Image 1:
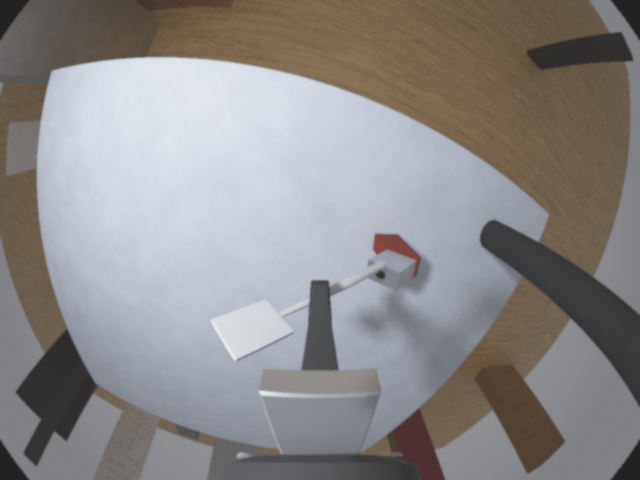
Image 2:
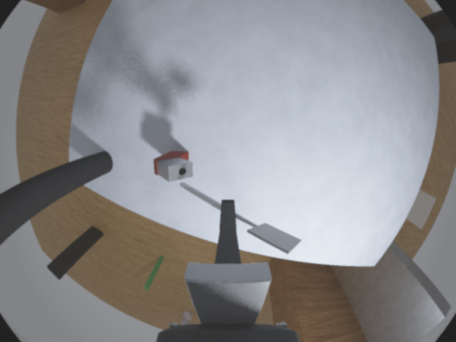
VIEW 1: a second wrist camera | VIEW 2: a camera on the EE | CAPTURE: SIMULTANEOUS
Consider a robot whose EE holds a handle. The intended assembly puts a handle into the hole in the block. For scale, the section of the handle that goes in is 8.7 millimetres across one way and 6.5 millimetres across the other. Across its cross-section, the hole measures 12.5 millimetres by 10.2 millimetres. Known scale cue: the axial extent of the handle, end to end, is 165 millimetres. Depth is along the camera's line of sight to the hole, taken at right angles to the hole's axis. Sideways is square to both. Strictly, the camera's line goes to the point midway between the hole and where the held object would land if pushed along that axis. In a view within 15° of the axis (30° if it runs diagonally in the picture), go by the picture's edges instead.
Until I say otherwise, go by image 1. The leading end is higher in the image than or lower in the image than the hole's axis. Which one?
Higher
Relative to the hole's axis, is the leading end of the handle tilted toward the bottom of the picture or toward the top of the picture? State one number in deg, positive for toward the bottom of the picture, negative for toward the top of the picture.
1
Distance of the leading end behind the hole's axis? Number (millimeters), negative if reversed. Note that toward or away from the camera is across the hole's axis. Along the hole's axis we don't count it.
-14.9
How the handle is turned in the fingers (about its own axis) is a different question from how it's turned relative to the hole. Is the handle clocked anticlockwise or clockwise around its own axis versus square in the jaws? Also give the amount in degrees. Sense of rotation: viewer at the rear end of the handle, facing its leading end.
Unclear from this view: probably between 27° clockwise and 9° anticlockwise. A closer look or another angle would help.
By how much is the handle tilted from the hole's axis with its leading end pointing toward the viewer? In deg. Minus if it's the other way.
-1
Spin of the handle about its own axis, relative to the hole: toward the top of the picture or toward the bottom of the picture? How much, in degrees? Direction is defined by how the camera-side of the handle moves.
Hard to tell from this view: probably between 13° up and 23° down. A closer look or another angle would help.
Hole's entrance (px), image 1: (380, 274)
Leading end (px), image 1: (384, 263)
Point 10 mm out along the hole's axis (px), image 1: (375, 277)
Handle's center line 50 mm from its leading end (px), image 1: (354, 279)
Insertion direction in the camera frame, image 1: [0.71, -0.22, 0.66]
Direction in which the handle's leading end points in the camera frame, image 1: [0.71, -0.19, 0.68]
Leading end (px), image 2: (181, 183)
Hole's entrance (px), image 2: (182, 171)
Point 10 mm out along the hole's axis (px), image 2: (186, 173)
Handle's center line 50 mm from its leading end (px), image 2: (203, 197)
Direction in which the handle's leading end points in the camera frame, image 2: [-0.71, -0.25, 0.65]
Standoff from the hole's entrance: 3.2 mm
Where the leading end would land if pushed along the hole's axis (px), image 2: (180, 183)
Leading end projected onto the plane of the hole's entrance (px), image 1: (386, 262)
